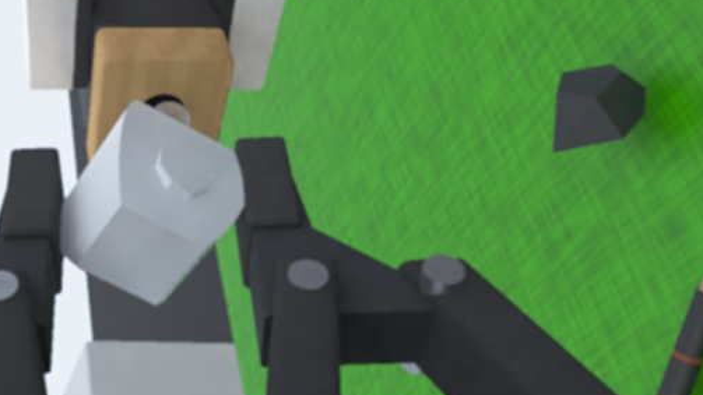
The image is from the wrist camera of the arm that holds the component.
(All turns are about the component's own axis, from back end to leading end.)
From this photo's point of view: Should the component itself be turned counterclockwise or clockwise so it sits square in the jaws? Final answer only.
counterclockwise
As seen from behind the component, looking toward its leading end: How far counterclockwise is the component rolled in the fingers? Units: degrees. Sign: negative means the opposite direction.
-31
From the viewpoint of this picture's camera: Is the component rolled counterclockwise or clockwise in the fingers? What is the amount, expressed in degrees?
31° clockwise
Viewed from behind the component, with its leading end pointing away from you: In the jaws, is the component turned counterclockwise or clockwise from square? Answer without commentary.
clockwise
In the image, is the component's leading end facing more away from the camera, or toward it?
away
